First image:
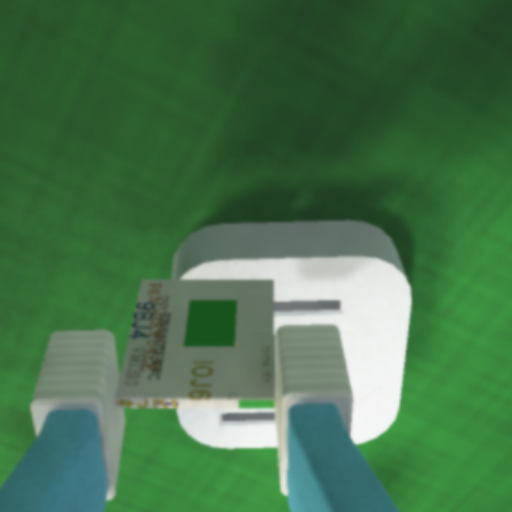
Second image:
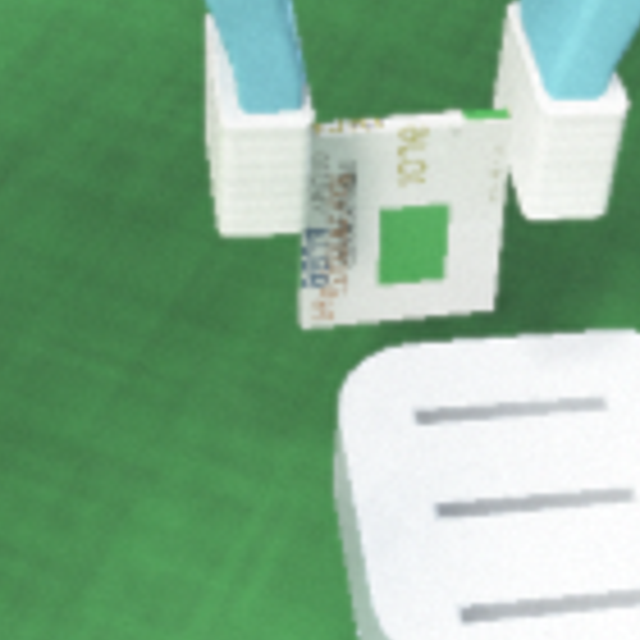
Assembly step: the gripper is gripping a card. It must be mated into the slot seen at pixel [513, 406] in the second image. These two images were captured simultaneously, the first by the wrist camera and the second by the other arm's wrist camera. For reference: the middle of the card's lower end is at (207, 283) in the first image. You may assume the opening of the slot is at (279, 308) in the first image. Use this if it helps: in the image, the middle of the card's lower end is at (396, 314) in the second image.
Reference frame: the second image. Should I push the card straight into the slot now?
Not yet. Swing the card's rear end 2 deg to the right, pivoting on its leading end. Shift the card 16.0 mm to the right and 6.3 mm nearer to the camera. Then slide it straight in.
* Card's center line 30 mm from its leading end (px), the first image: (196, 395)
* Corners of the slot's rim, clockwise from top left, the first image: (217, 304), (342, 301), (341, 311), (217, 315)
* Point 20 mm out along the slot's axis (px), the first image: (286, 373)
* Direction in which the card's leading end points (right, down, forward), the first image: [0.04, -0.56, 0.82]
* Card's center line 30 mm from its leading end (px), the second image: (405, 134)
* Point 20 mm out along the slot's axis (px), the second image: (534, 293)
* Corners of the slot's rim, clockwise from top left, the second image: (415, 406), (606, 391), (611, 406), (418, 421)
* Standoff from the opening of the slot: 6.7 mm
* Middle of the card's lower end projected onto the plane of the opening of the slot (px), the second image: (392, 350)
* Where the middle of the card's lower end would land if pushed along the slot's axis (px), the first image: (208, 264)
